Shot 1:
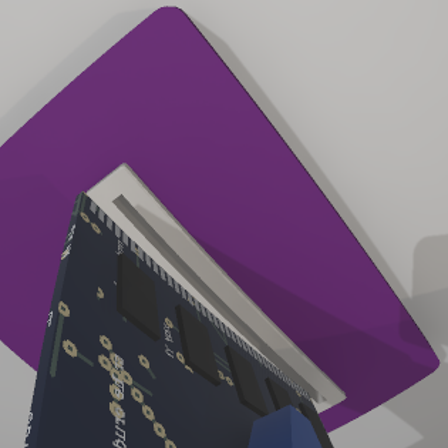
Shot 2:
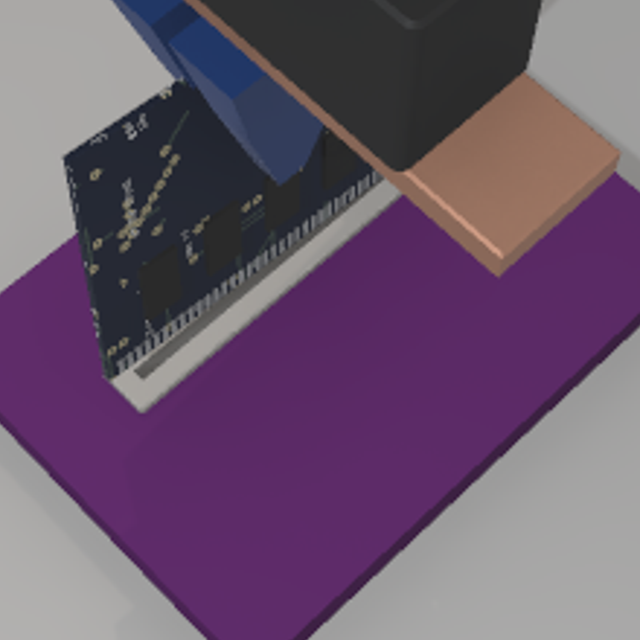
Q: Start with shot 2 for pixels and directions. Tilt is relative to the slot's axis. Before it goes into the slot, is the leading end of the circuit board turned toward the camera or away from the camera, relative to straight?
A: toward

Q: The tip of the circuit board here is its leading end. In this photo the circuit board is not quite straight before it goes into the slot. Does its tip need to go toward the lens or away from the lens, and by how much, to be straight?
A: Away from the lens, 9°

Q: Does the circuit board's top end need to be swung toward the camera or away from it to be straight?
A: The top end needs to be swung toward the camera.

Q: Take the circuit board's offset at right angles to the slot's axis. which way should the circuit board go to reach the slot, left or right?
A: right

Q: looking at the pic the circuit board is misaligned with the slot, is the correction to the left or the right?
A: to the right

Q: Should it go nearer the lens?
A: No

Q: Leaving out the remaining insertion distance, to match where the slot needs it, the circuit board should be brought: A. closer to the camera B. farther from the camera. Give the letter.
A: B
